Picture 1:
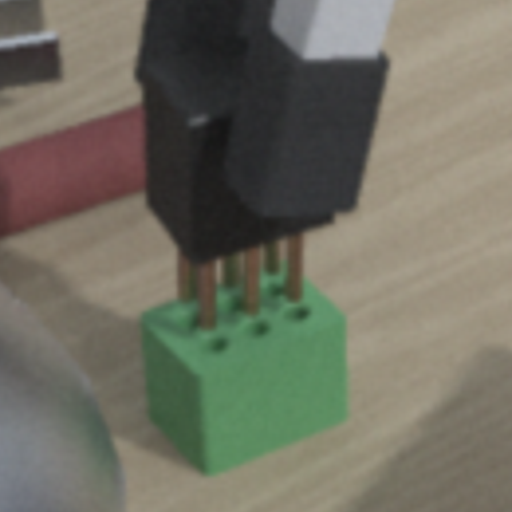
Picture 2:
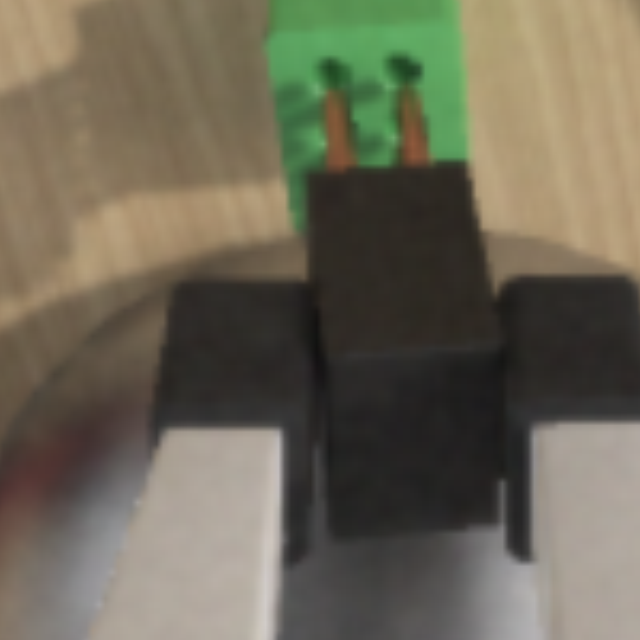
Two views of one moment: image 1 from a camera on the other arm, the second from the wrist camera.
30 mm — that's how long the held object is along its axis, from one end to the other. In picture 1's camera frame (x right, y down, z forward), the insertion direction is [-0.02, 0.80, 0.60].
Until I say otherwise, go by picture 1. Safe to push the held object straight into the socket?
Not yet. Tilt the held object's rear end 2° to the left and 5° away from the viewer, pivoting on its tip. Turn it 5° anticlockwise, as seen from its rear end. Then slide it straight in.
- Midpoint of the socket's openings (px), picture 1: [242, 315]
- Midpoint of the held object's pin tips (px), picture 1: [240, 297]
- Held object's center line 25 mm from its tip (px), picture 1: [239, 108]
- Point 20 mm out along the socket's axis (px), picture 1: [234, 159]
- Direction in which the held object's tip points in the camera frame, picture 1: [-0.06, 0.74, 0.67]
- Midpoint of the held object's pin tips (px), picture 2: [371, 153]
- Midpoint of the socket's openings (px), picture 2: [371, 129]
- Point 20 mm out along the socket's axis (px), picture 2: [369, 316]
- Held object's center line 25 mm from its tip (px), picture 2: [407, 395]
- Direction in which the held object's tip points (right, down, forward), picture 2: [-0.12, -0.53, 0.84]
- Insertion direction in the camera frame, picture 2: [-0.02, -0.53, 0.85]
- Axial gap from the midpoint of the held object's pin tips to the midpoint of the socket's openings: 2.5 mm
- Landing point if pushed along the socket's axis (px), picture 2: [371, 131]
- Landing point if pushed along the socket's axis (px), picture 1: [241, 316]
